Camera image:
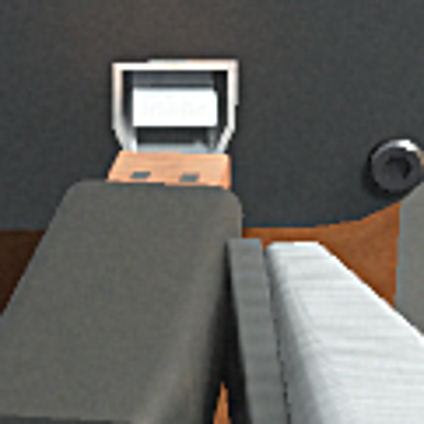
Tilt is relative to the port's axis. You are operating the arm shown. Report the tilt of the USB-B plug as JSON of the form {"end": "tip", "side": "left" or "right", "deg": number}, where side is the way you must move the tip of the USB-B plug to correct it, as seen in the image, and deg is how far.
{"end": "tip", "side": "left", "deg": 9}
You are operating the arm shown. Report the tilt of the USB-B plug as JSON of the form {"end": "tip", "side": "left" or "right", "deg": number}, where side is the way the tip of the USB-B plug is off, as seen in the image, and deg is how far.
{"end": "tip", "side": "right", "deg": 9}
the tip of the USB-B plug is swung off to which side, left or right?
right
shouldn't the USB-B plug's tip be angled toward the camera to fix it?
yes
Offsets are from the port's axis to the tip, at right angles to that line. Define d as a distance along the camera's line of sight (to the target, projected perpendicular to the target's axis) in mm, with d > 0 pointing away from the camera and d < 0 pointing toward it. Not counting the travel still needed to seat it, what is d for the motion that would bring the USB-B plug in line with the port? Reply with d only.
-3.1
